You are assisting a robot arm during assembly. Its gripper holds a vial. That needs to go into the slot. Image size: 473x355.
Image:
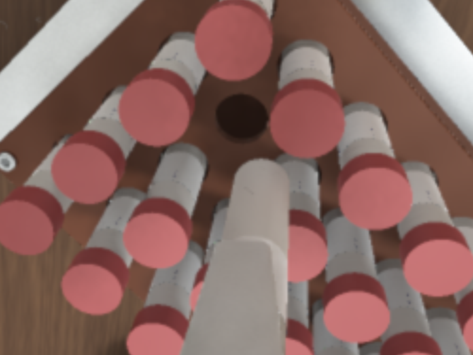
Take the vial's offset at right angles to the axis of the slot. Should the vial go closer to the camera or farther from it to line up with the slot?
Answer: Closer
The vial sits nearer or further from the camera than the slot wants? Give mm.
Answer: Further, 2 mm.
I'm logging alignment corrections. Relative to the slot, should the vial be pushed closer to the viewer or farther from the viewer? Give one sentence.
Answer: It should be pushed closer to the viewer.
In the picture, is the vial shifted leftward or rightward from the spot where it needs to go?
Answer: It's shifted rightward.
